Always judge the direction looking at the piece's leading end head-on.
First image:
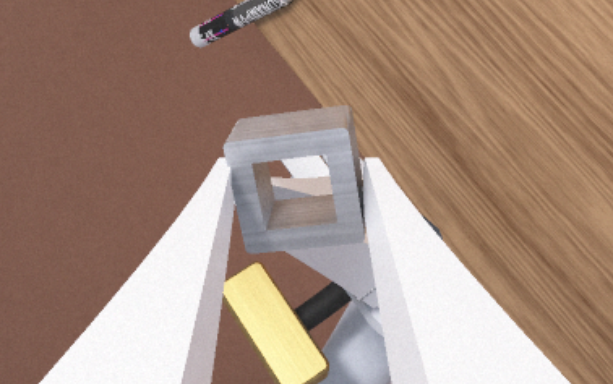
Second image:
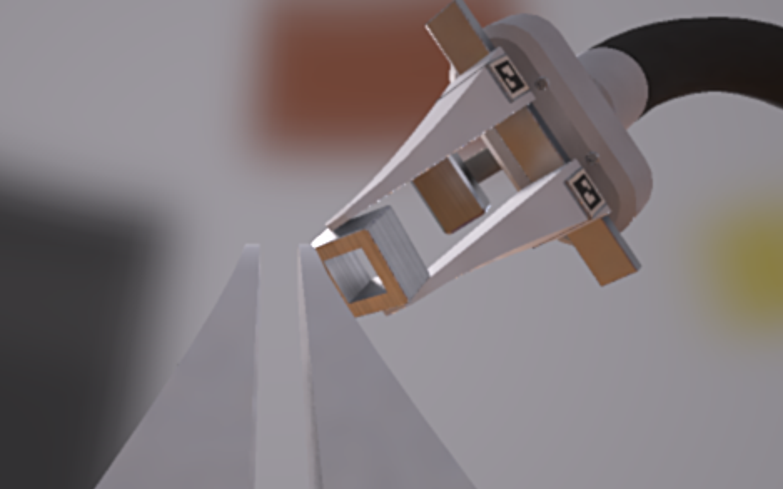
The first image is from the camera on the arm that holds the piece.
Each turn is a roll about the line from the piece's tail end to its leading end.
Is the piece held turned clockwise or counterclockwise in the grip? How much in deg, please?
clockwise, 10 degrees
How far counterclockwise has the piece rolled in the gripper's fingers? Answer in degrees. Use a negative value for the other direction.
-10
